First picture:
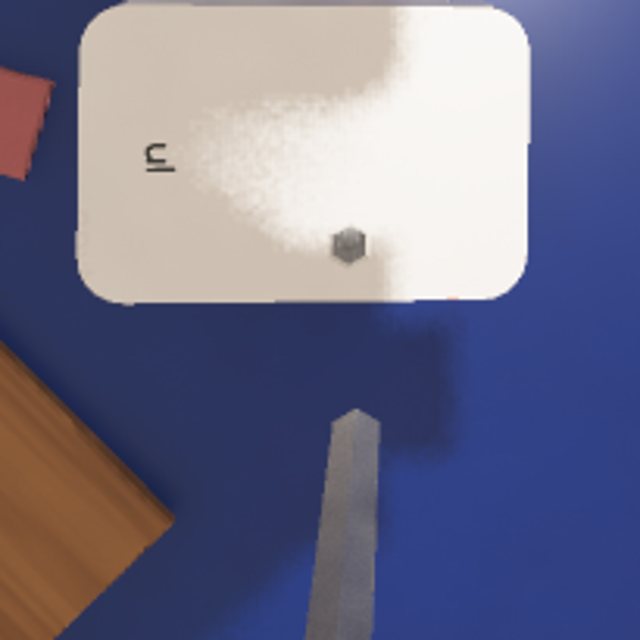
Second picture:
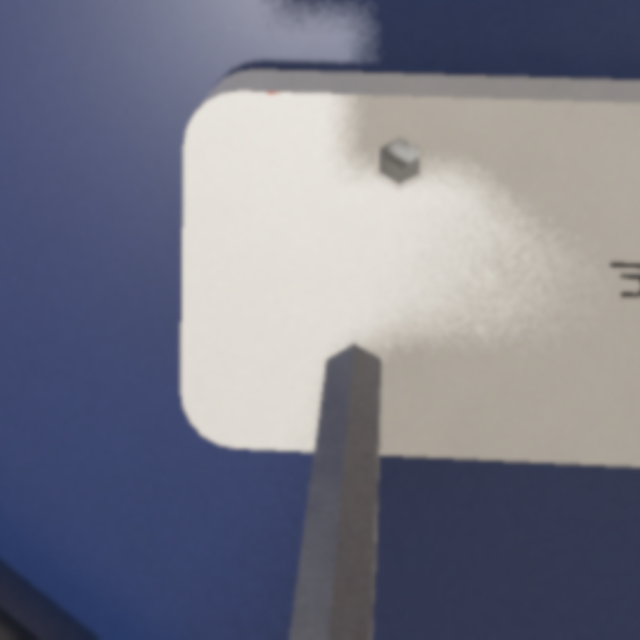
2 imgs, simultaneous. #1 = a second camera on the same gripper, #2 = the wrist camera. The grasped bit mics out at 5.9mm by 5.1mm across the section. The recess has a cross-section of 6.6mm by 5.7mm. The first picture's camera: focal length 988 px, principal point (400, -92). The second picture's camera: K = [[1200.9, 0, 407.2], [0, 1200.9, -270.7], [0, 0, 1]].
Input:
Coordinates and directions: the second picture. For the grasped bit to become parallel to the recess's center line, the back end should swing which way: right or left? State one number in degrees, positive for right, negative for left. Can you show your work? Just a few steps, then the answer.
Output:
Leading end at (354, 373)
30 mm back along its center line: (334, 615)
If it were straight, that would be at (308, 612)
The difference has a component of 26.0 px right
At about 15.09 px/mm, that's 26.0 / 15.09 = 1.7 mm
Its back end leans asin(1.7 / 30) = 3° that way, so its leading end points left
=> -3
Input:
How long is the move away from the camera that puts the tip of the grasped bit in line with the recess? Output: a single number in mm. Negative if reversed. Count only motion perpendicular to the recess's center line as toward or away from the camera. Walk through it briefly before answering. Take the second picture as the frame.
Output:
The second picture: leading end at (354, 373), recess at (399, 162)
The first picture: leading end at (356, 433), recess at (349, 246)
Let g be the gap along the axis, d the offset away from the second picture's camera, and s the offset to the right in the second picture
s ≈ -0.6 mm
In the second picture it looks 18.5 mm out along the axis: 0.34 g + 0.94 d = 18.5
In the first picture it looks 19.7 mm out along the axis: 0.33 g - 0.93 d - 0.19 s = 19.7
Solving: g = 56.9 mm, d = -0.9 mm
=> +0.9
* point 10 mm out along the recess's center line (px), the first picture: (349, 268)
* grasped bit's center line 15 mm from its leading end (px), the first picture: (349, 516)
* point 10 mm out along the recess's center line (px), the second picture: (394, 190)
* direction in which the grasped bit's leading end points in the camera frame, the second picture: [0.00, 0.00, 1.00]
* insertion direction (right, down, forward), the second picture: [0.06, 0.00, 1.00]
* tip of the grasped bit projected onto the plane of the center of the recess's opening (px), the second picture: (396, 155)
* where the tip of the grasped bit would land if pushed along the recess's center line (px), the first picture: (352, 252)
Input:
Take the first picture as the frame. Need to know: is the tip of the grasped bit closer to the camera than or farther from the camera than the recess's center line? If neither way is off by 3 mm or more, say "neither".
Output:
neither
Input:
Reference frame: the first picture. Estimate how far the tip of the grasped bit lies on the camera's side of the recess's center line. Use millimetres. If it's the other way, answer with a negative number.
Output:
-1.1
